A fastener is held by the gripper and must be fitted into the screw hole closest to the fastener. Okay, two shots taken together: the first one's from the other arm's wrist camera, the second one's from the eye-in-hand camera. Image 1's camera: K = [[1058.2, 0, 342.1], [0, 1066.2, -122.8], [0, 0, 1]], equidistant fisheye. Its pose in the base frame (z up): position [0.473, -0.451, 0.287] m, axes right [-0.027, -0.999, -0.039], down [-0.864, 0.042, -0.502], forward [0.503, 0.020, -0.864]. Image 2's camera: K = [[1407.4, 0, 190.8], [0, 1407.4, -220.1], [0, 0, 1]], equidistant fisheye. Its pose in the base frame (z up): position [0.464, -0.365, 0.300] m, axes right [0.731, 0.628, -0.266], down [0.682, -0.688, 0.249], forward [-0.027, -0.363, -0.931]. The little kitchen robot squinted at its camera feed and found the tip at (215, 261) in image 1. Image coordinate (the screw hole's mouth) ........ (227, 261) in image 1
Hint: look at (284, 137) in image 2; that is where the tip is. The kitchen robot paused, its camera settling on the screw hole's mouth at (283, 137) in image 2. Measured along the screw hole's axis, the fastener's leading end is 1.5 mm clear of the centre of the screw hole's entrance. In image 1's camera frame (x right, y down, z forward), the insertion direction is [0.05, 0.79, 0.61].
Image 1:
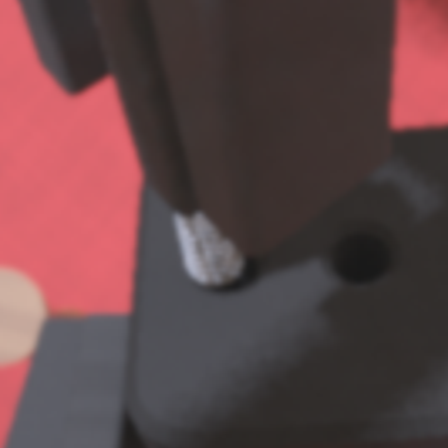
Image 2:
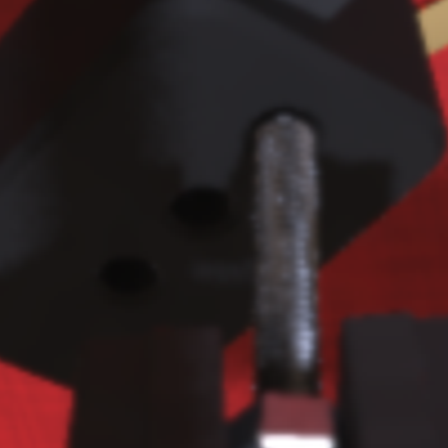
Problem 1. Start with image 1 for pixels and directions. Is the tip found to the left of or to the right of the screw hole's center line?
left

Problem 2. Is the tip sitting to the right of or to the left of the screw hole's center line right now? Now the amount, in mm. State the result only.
left, 1.3 mm

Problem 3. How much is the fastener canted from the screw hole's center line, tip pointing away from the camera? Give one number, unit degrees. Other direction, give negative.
4

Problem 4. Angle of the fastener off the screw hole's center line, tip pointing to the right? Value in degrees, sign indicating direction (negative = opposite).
-2
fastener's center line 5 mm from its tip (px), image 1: (210, 237)
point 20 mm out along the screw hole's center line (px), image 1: (200, 145)
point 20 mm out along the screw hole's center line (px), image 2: (300, 284)
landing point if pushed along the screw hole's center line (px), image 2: (282, 127)
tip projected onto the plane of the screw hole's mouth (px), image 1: (216, 268)
